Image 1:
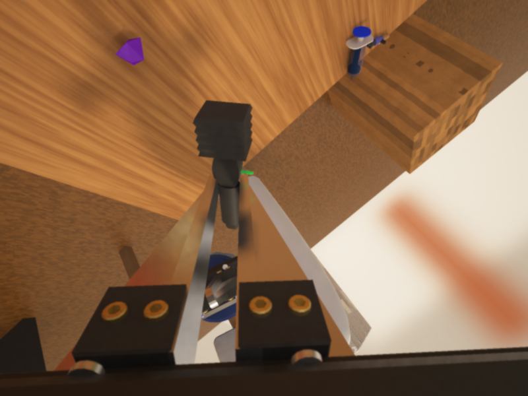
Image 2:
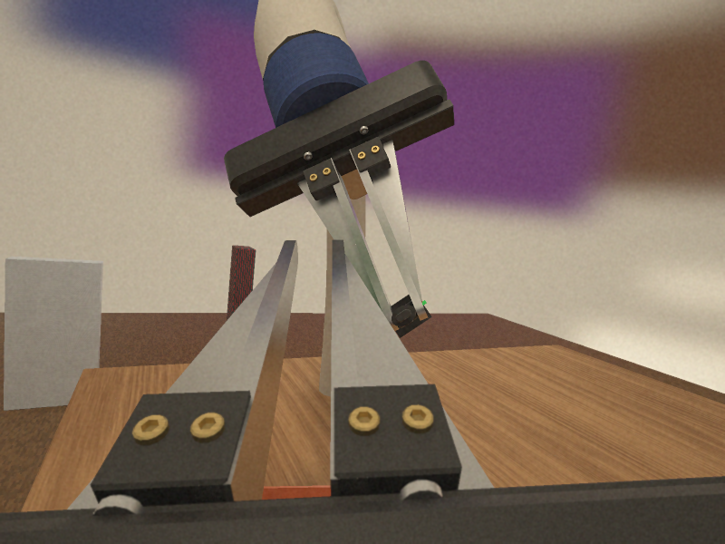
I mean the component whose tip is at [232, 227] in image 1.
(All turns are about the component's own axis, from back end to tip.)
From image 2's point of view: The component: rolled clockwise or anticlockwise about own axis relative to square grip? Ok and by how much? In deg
Anticlockwise, 12°
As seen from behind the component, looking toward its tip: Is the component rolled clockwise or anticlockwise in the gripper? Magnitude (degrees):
Clockwise, 12°
